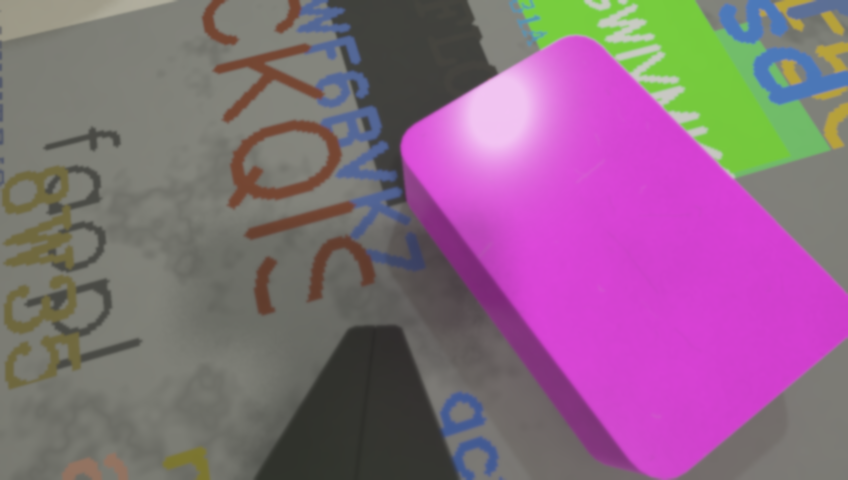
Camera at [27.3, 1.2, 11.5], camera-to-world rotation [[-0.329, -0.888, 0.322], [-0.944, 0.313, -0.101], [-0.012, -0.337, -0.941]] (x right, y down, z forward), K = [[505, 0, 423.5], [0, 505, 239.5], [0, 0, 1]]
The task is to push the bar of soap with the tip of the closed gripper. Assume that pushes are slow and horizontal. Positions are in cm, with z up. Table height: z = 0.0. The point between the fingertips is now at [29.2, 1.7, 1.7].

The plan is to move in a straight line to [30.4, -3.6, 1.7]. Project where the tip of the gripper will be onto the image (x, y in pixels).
[597, 196]

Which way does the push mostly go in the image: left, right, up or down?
right

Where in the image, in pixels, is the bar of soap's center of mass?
[594, 242]

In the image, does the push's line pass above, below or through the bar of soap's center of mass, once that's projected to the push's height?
Above it

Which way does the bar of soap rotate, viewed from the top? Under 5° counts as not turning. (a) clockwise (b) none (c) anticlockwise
a
